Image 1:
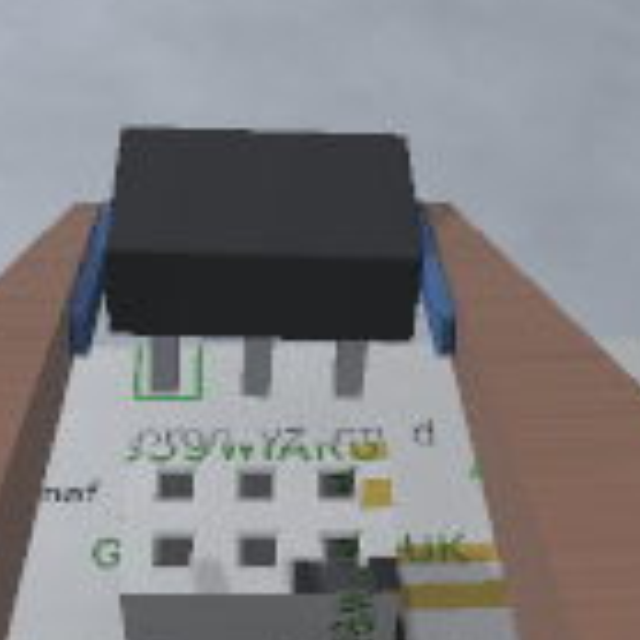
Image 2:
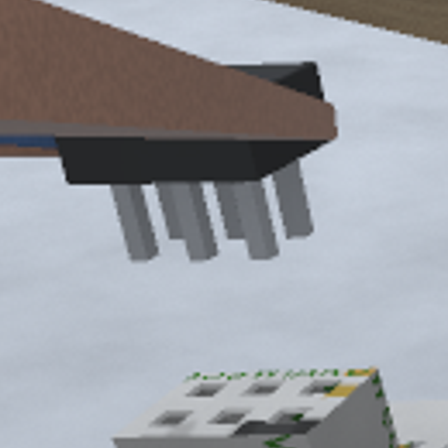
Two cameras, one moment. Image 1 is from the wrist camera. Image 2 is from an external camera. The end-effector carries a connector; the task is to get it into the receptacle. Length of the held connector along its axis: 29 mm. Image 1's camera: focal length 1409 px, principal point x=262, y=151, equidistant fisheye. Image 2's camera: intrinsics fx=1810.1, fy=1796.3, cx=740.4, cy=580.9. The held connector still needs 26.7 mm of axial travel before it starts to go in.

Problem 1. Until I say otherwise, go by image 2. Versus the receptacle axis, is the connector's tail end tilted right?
yes
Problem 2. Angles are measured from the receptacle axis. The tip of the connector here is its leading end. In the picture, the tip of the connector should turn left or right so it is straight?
right
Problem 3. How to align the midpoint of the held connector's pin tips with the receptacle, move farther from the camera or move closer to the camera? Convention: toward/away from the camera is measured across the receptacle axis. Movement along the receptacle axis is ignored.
closer
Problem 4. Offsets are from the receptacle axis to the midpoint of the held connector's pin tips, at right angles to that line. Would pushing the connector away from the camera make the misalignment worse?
Yes
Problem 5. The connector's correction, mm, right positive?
-4.1 mm
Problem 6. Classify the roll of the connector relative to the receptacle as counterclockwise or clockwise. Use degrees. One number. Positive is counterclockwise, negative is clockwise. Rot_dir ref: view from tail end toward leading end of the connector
-0.8
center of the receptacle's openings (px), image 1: x=258, y=516
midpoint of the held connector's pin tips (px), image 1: x=256, y=355
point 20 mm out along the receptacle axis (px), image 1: x=258, y=428
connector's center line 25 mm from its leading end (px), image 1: x=263, y=210
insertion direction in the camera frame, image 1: [0.00, 0.78, 0.62]
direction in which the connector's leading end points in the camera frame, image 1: [-0.04, 0.81, 0.59]
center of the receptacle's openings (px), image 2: x=246, y=402
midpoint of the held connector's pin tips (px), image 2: x=223, y=246
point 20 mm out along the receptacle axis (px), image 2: x=213, y=297
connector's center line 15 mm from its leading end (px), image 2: x=202, y=162
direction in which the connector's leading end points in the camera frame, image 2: [0.10, 0.88, 0.46]
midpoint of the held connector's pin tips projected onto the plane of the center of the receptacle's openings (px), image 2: x=265, y=385
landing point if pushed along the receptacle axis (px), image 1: x=256, y=477
